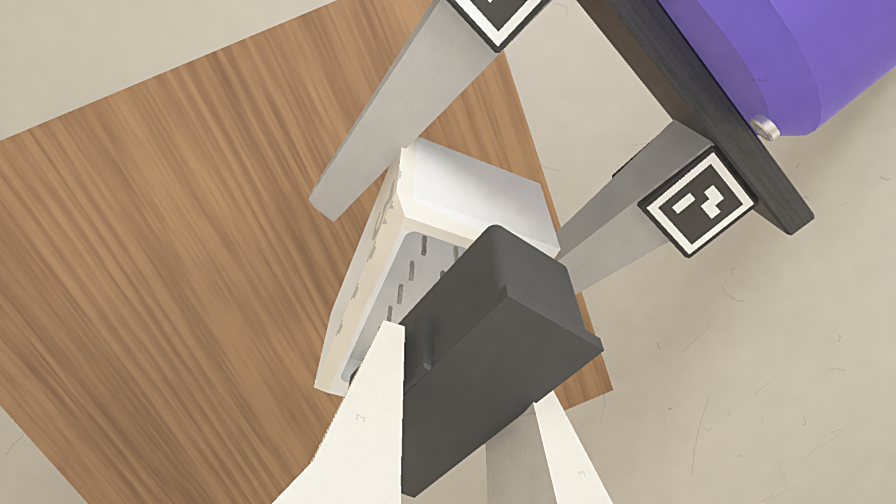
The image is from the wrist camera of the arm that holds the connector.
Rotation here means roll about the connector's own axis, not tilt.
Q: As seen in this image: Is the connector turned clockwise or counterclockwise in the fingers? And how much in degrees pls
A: Clockwise, 12°
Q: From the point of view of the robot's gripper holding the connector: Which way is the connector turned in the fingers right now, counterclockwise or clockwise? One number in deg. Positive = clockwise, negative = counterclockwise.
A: 12
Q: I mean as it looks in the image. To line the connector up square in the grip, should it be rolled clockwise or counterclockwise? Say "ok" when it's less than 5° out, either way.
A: Counterclockwise
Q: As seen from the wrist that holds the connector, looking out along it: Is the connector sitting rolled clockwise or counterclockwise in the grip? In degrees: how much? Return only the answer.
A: Clockwise, 12°
